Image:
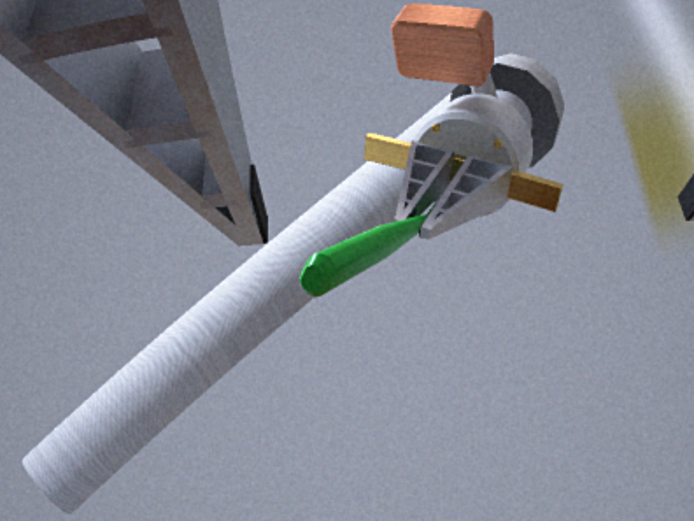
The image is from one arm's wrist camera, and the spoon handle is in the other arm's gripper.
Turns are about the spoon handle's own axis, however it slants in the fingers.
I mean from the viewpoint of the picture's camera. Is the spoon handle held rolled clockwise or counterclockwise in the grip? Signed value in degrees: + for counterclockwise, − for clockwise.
-16.8
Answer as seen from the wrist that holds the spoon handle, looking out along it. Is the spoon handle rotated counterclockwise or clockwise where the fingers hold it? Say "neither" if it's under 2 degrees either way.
counterclockwise
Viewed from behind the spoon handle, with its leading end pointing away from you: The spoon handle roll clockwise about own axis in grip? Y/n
no
